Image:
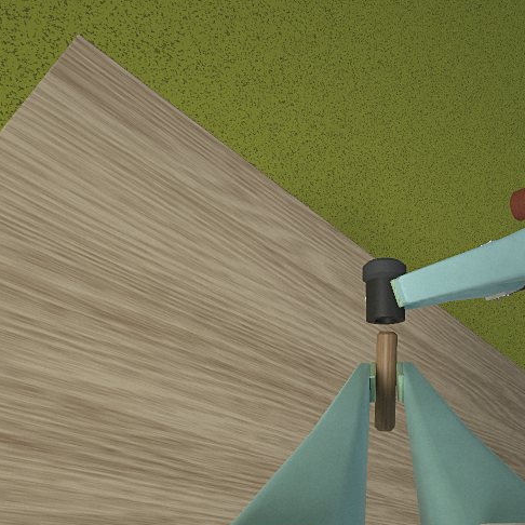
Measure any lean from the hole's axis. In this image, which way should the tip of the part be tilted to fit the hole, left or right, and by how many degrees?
Left, 3 degrees
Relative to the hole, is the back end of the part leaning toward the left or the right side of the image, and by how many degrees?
Toward the left side, 3 degrees
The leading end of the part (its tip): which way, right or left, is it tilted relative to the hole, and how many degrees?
Right, 3°
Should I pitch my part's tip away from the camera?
Yes.
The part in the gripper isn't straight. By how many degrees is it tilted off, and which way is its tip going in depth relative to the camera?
6°, tip toward the camera
